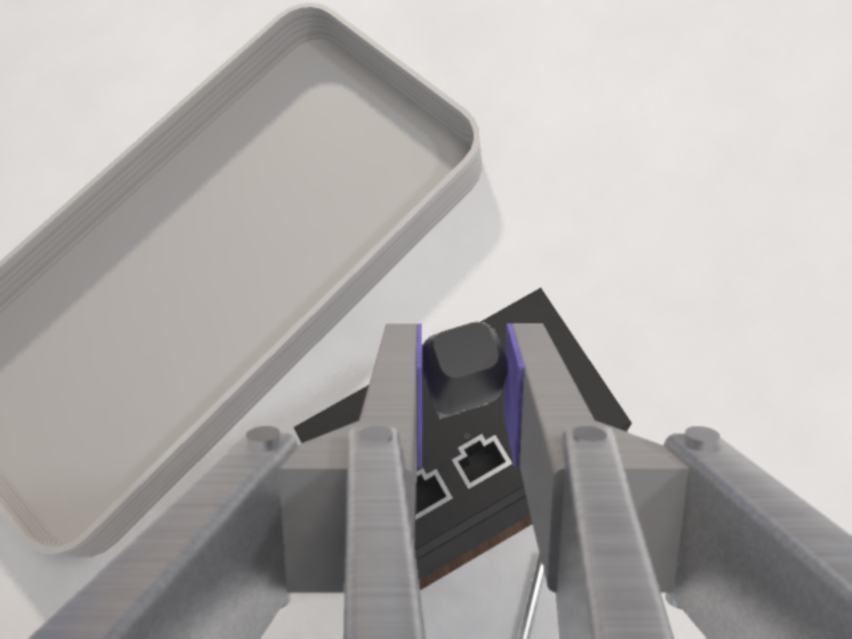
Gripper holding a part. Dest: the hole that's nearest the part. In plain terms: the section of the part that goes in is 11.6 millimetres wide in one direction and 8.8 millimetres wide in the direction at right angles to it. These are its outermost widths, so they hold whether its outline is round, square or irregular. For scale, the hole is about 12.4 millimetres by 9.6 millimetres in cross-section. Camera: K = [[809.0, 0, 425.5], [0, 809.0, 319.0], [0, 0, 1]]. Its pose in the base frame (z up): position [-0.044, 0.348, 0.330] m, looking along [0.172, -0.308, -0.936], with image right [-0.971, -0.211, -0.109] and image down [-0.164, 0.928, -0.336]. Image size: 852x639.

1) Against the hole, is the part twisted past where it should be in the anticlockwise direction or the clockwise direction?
clockwise

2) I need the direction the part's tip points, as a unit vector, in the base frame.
[0.10, 0.04, -0.99]

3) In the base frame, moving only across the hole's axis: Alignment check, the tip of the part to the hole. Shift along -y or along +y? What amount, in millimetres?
+y, 3 mm

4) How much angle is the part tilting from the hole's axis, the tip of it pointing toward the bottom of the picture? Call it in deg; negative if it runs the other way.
+1

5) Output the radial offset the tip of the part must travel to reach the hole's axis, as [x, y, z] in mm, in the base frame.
[-3.2, 3.3, 0.0]

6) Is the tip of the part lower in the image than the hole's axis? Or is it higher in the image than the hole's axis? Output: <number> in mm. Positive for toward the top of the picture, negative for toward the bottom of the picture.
+4

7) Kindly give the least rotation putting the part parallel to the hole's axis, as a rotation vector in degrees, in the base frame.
[-3, 6, 0]

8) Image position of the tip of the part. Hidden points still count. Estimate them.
(459, 398)

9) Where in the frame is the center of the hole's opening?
(481, 461)

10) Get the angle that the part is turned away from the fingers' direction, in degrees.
41 degrees

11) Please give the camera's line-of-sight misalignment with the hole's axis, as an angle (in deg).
10 degrees

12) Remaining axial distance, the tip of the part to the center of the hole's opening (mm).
Unclear when looking along the axis: about 54 to 80 mm. A look from the side would help.

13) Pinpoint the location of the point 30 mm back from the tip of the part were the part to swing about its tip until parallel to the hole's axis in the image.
(447, 359)

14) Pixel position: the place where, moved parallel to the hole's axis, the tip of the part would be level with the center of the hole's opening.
(473, 448)
